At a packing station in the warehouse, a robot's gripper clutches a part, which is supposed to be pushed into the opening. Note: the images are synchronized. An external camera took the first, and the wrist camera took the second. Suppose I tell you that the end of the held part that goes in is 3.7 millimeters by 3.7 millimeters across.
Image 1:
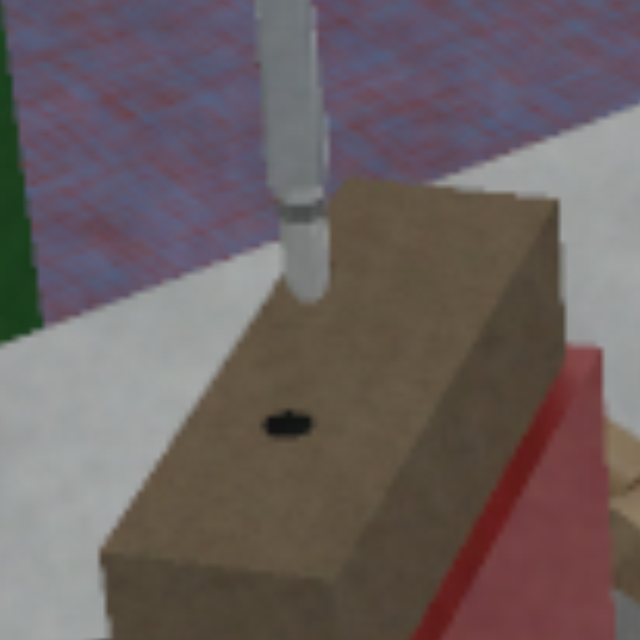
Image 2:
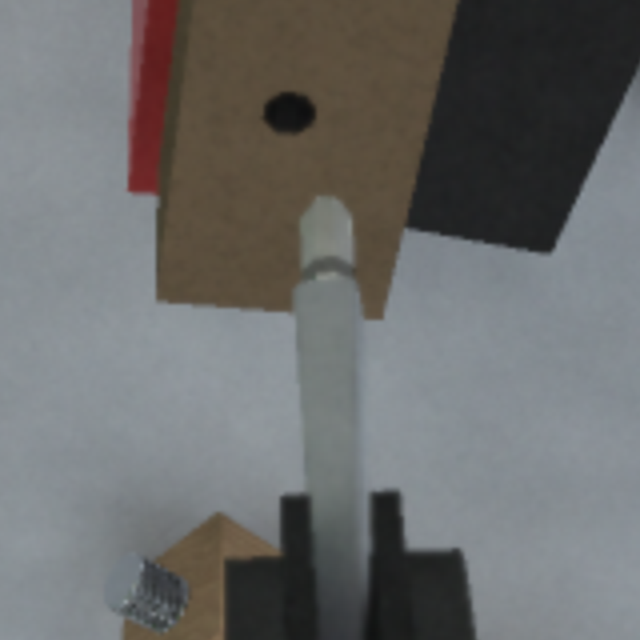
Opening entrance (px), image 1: (288, 425)
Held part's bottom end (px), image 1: (309, 294)
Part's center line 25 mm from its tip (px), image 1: (283, 8)
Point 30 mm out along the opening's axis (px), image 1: (256, 91)
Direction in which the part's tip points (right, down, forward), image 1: [0.04, 0.78, 0.62]
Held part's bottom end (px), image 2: (325, 205)
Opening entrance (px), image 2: (289, 113)
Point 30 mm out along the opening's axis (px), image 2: (297, 395)
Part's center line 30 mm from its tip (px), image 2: (337, 509)
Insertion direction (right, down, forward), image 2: [-0.01, -0.83, 0.56]
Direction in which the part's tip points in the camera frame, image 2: [-0.01, -0.83, 0.56]
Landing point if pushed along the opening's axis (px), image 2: (321, 102)
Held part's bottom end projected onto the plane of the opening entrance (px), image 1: (320, 419)
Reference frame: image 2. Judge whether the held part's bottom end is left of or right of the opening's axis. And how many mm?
Right, 2.5 mm
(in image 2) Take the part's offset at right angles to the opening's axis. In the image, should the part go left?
Yes
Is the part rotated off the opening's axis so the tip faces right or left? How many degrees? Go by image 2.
0°
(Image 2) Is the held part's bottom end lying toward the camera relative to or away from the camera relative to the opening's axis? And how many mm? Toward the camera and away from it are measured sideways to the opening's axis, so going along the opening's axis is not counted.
Toward, 0.9 mm
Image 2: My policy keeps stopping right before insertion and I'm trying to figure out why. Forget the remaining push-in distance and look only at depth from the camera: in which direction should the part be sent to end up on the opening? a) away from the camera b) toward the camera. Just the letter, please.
a
